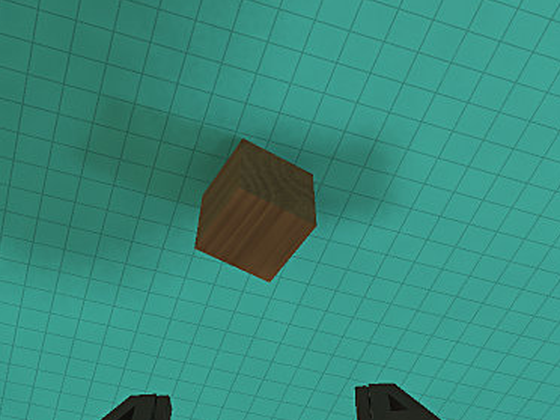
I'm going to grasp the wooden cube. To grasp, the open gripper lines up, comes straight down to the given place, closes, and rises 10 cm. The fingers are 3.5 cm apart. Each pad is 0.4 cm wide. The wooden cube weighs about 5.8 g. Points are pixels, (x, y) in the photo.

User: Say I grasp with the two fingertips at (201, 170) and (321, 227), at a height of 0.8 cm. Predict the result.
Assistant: It's held firmly, and lifts cleanly.
